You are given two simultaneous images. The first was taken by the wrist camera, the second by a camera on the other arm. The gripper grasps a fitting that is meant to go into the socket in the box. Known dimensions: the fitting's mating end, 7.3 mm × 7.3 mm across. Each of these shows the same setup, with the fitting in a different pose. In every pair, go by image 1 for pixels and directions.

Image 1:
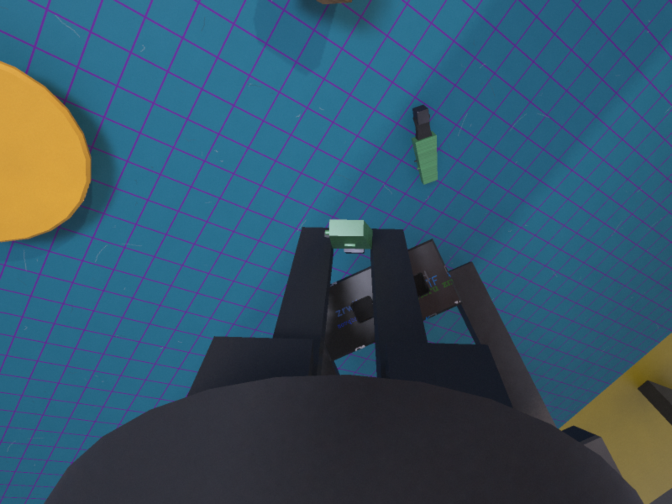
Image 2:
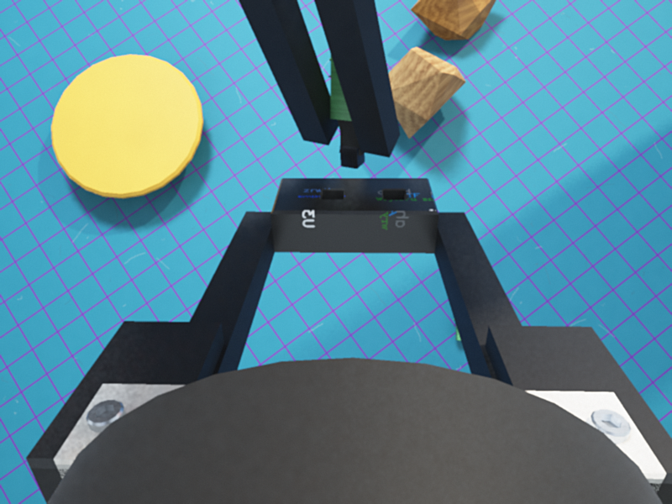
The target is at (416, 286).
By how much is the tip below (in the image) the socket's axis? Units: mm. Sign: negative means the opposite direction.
-16.1

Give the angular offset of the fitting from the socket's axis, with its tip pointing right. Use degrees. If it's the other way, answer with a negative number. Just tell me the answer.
2

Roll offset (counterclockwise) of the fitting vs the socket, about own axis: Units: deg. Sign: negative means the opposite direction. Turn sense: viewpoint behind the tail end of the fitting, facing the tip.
-26

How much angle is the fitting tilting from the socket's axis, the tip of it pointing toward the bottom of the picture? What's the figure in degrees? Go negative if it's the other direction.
-1

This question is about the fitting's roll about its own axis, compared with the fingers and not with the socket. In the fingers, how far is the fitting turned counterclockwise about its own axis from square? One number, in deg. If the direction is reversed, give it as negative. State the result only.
0

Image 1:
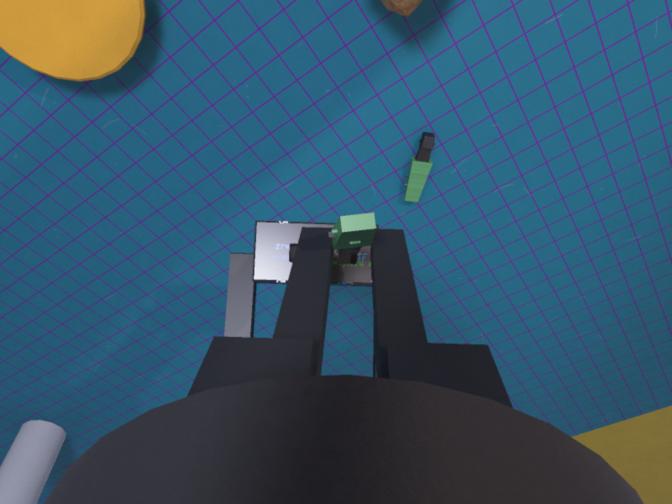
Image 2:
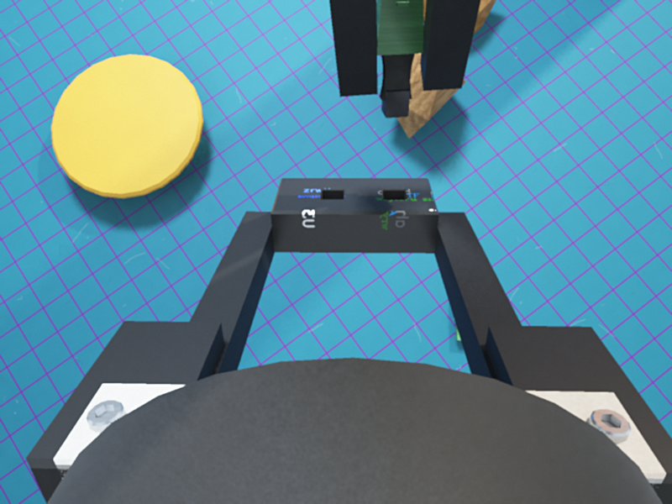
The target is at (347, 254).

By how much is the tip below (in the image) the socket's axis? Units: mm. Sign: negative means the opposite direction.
-0.3

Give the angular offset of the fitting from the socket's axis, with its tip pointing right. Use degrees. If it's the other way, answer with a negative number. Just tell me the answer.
0

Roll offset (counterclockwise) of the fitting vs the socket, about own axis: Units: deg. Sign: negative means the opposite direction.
8

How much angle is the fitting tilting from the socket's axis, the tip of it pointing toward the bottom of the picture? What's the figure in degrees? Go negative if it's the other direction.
-1

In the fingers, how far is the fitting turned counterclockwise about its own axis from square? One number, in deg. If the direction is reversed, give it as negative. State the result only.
8

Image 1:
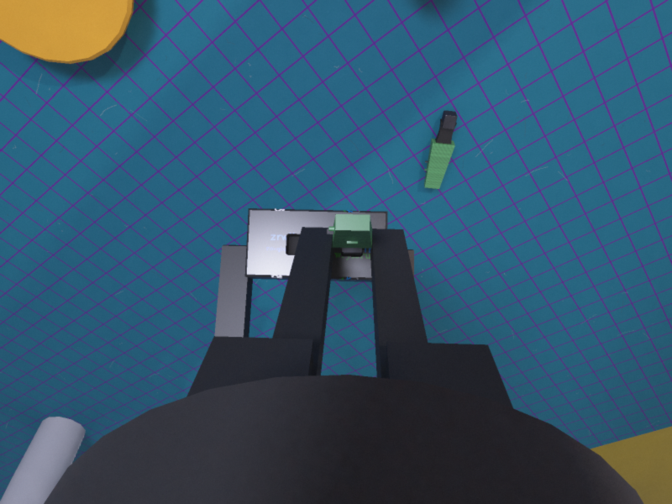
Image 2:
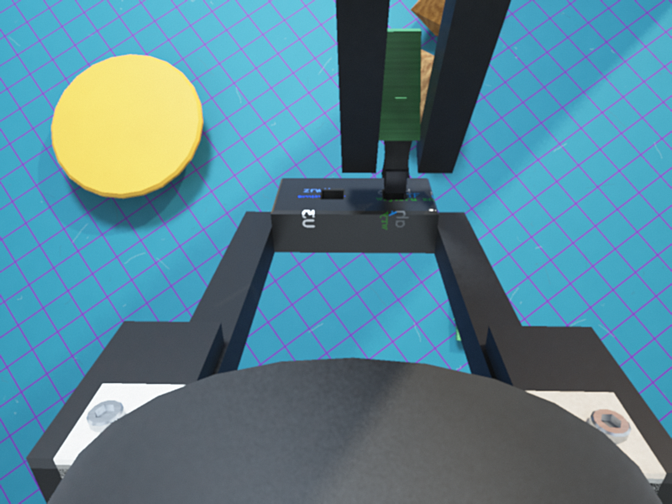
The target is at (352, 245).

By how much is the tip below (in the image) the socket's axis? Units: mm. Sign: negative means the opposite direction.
0.0

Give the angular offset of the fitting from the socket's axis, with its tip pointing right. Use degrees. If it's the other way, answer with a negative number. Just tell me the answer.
0

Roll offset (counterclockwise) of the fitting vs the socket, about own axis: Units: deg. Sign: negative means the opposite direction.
0

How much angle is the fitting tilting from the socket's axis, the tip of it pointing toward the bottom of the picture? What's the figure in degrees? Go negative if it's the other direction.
0

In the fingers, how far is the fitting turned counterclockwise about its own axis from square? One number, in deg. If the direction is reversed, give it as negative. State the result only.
0

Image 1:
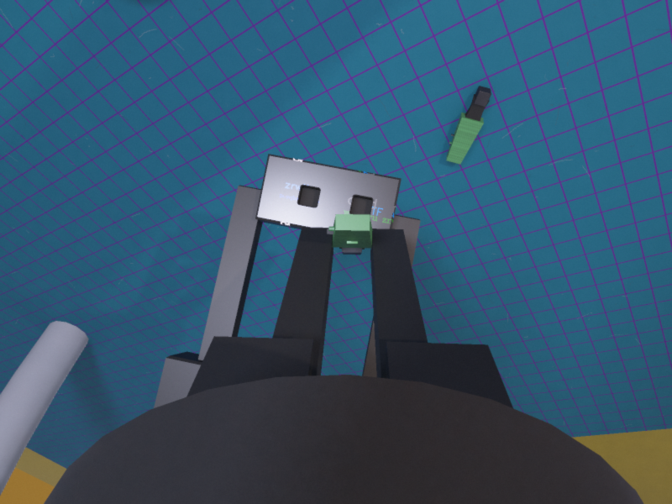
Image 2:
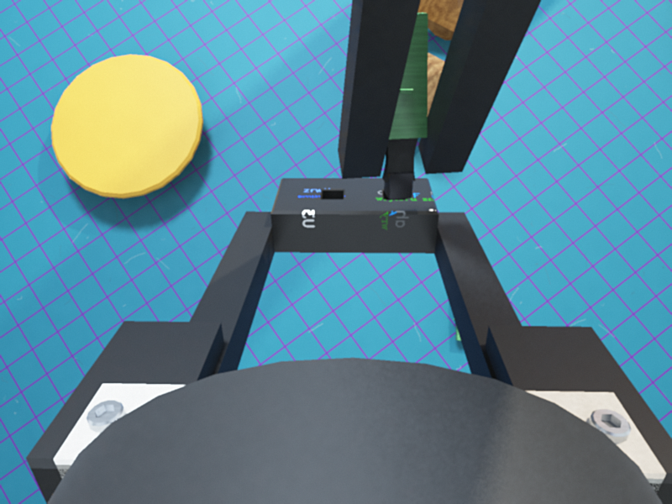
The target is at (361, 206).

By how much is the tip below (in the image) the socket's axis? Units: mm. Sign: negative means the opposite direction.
16.0

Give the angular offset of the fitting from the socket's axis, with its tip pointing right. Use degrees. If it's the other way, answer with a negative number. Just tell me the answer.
-1

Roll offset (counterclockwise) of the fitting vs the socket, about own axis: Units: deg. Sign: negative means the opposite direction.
10

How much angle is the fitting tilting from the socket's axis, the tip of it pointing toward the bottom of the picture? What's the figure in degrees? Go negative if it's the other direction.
5

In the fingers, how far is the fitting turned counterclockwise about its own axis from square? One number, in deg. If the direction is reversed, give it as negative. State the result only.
0

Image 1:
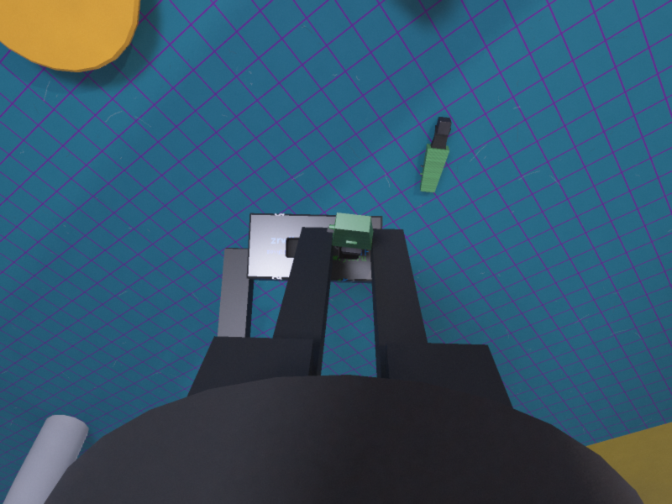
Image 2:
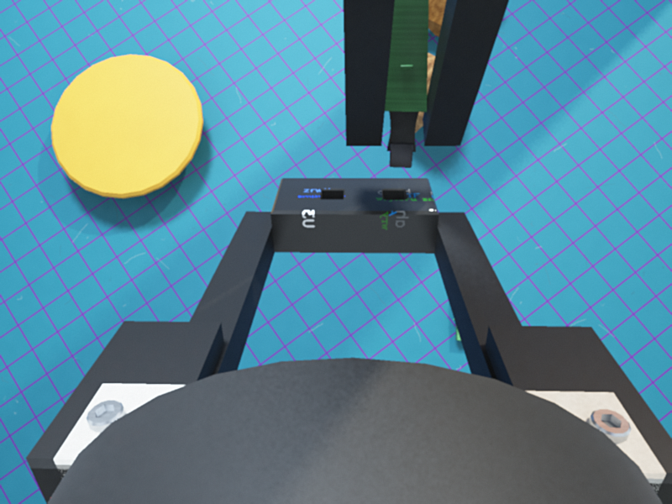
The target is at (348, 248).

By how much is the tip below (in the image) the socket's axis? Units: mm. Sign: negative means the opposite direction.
-0.1

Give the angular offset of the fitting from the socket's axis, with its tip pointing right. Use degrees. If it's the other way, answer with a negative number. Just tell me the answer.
0

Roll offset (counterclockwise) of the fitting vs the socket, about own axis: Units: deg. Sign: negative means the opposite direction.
-5

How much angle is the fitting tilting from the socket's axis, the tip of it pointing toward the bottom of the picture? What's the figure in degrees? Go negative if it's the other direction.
0

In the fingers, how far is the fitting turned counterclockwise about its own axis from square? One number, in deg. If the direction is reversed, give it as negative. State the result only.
-5

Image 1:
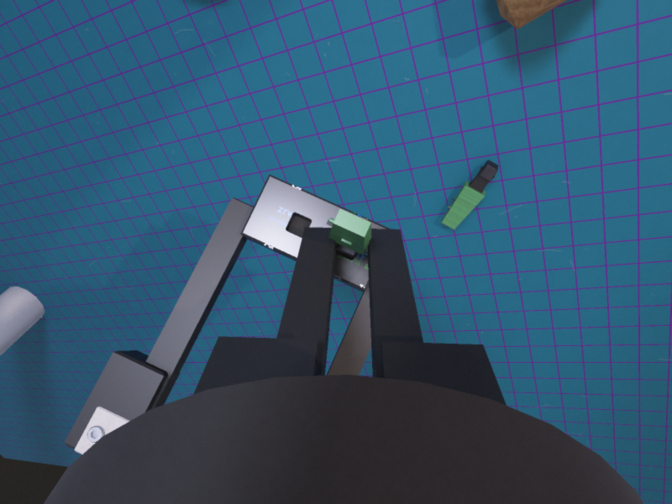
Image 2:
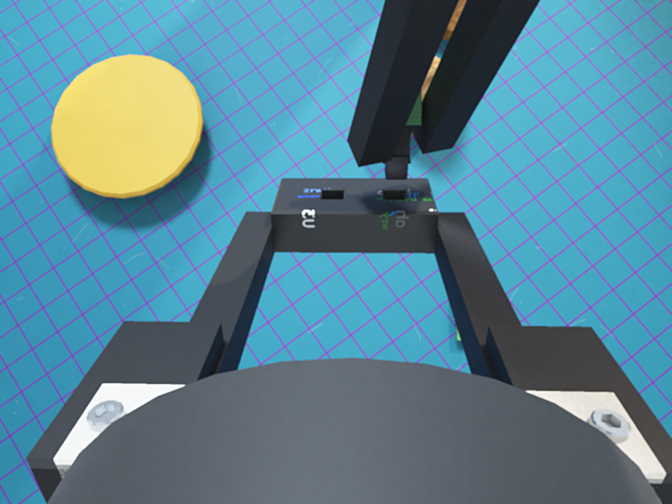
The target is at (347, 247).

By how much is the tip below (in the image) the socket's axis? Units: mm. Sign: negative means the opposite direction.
0.0

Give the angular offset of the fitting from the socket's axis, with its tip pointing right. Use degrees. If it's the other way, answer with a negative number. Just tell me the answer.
0

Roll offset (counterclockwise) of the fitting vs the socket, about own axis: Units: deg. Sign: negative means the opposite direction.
0

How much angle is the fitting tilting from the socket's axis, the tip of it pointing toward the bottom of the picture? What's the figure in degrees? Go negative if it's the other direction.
0

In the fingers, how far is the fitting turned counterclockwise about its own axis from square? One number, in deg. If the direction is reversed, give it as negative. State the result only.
-23
